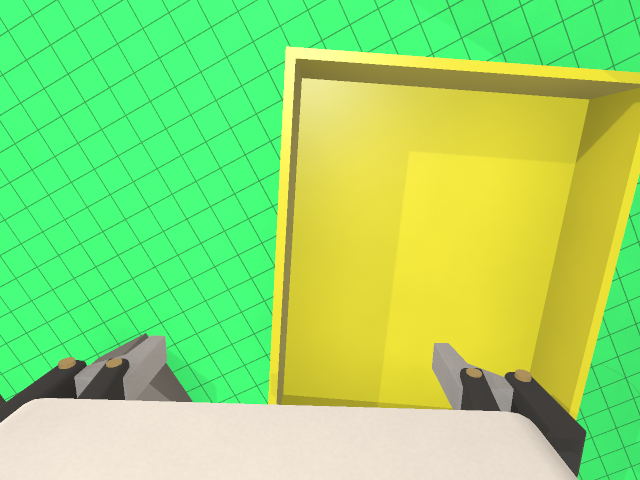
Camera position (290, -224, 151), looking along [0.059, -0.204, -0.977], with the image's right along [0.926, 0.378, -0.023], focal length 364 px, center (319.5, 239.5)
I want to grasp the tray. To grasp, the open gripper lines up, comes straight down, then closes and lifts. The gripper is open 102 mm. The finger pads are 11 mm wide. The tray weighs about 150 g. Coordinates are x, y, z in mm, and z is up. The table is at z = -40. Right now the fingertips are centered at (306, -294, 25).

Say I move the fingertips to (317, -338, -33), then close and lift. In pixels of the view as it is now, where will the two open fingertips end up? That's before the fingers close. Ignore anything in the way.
(205, 369) and (386, 374)

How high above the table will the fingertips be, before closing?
7 mm

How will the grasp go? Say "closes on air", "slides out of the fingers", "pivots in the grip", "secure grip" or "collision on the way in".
secure grip

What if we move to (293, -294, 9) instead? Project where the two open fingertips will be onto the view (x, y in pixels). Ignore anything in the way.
(152, 318) and (393, 324)
